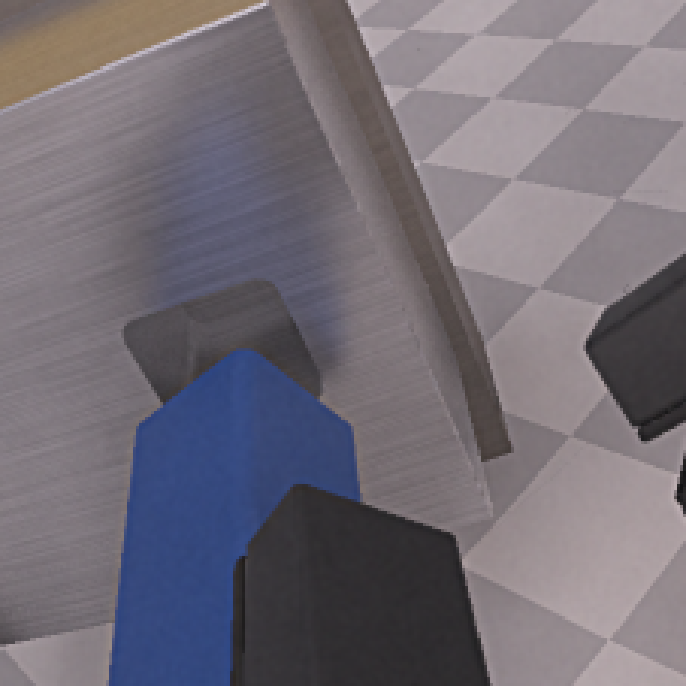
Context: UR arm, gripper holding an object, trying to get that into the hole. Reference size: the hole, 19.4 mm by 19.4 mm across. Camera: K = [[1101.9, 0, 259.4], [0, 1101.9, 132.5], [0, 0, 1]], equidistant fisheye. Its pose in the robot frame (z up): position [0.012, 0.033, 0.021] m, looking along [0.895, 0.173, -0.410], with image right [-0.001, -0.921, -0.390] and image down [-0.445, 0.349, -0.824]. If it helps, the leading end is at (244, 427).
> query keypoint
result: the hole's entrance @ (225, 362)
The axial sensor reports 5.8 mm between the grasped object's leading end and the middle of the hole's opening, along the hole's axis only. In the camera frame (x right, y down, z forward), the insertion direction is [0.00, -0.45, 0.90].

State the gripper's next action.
Roll the object 21.7° clockwise, as seen from its back end. Move the object 2.4 mm left and 5.2 mm closer to the camera. Then slide it straight in.
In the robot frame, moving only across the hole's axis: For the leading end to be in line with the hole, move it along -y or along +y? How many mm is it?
0.0 mm
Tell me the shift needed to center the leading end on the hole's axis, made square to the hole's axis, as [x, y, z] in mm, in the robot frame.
[0.0, 0.0, 5.7]
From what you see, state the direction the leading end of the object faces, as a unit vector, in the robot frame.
[1.00, 0.01, 0.00]
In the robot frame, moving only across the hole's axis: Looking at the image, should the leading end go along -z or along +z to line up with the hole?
+z
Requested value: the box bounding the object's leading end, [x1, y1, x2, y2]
[141, 346, 346, 499]
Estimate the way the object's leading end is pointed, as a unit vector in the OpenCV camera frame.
[-0.01, -0.44, 0.90]
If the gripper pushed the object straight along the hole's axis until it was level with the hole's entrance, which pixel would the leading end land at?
(244, 396)
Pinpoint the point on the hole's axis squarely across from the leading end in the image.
(224, 393)
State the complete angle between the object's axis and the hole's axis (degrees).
0.7
